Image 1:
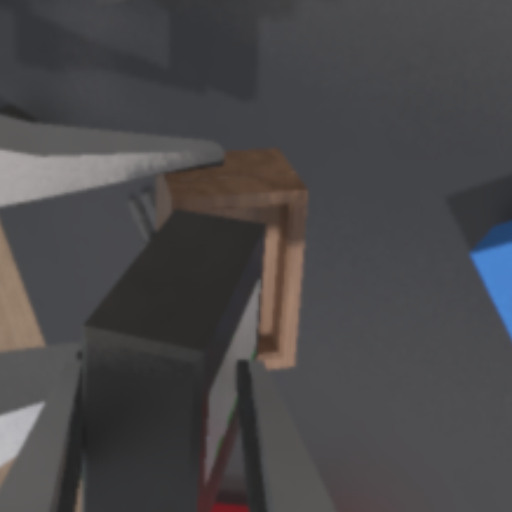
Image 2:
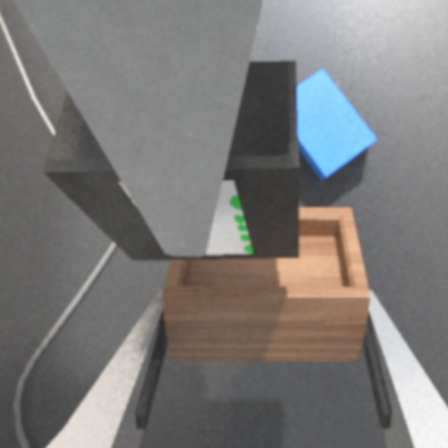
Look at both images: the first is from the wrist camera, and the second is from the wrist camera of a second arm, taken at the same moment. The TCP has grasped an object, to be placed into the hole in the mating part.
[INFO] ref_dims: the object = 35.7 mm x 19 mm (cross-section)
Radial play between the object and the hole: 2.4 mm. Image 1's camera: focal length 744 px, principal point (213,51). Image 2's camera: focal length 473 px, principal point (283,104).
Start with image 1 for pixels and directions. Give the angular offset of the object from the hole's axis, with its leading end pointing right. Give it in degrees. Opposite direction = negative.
+25
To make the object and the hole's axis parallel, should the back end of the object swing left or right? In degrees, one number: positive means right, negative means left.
+25
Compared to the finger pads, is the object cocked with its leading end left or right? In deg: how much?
19° right
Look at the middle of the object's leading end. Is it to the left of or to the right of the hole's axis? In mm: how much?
4.3 mm left
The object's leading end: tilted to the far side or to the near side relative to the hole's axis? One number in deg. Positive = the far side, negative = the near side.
+14
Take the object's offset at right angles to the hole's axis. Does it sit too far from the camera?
No.
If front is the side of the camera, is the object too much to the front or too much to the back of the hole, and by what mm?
Too much to the front, 13.4 mm.
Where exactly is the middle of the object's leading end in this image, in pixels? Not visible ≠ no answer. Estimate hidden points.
(217,293)
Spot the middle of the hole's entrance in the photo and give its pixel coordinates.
(236,287)
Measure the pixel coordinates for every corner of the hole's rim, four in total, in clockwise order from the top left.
(189,213), (290,206), (279,354), (184,366)
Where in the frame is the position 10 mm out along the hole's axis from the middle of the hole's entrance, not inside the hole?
(247,313)
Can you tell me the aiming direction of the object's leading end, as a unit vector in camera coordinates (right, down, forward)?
[0.27, -0.20, 0.94]
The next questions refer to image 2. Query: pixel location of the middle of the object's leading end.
(219,218)
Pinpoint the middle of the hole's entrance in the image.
(267,246)
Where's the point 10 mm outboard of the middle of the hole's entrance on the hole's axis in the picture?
(268,217)
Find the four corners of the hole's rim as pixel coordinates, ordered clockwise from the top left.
(196,215), (339,216), (351,283), (181,282)
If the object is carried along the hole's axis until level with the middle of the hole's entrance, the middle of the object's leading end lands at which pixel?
(221,272)
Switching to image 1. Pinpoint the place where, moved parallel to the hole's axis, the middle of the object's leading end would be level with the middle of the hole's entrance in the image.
(201,249)
